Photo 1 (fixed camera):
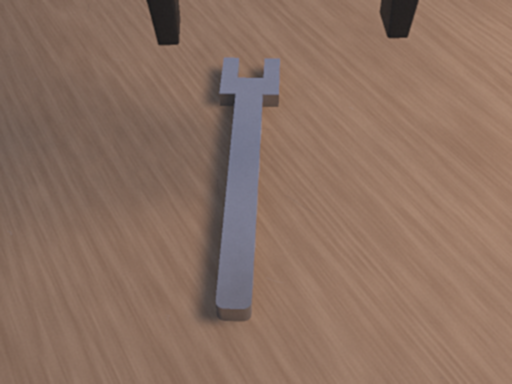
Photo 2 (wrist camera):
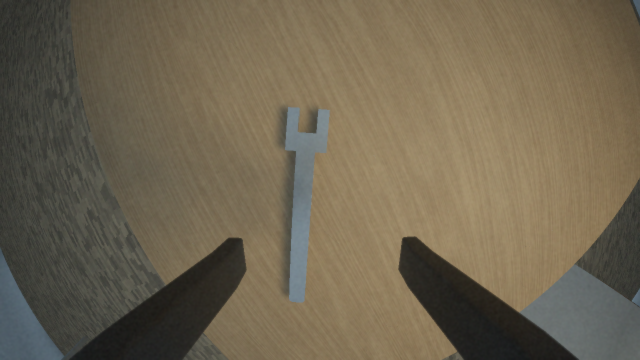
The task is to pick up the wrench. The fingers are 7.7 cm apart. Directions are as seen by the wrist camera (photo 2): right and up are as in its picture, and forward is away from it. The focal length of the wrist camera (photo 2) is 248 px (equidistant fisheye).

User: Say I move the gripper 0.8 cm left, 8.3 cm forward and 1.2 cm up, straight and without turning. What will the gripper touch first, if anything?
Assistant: The table

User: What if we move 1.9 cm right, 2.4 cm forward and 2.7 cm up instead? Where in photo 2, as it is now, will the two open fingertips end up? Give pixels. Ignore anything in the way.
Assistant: (288, 198) and (419, 197)

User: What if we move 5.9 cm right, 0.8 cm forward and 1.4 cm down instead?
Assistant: (360, 275) and (481, 262)

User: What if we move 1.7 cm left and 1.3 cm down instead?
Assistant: (216, 276) and (365, 281)
